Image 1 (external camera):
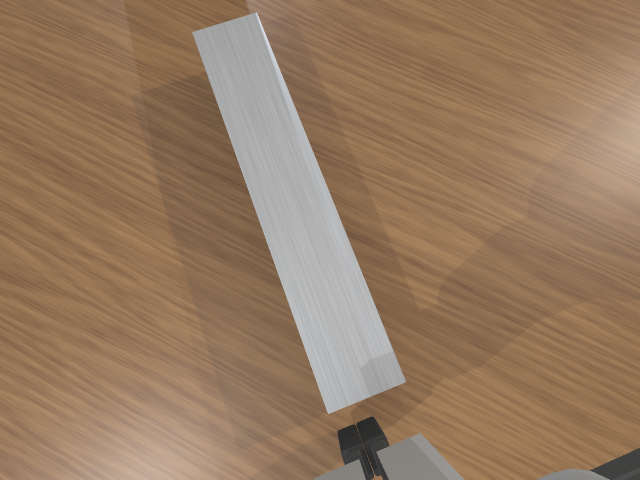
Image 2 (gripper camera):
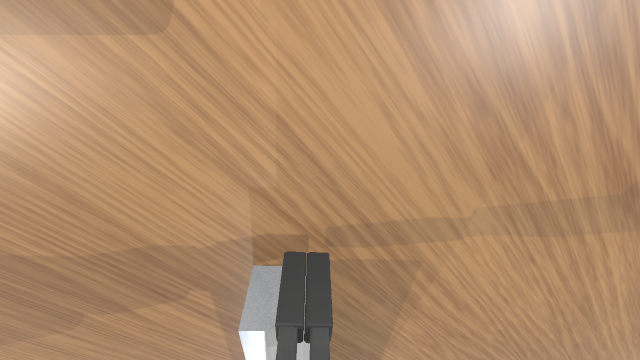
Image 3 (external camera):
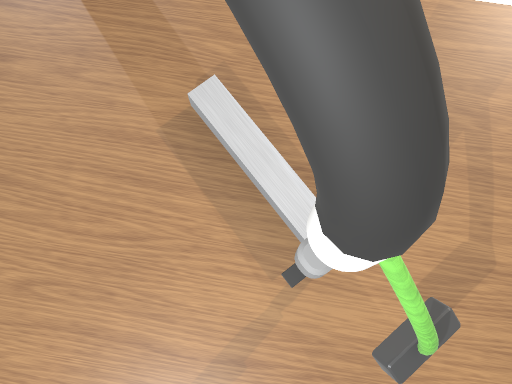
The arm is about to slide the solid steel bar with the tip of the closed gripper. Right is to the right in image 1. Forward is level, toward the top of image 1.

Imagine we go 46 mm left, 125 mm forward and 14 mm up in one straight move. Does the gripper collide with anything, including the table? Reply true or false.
true
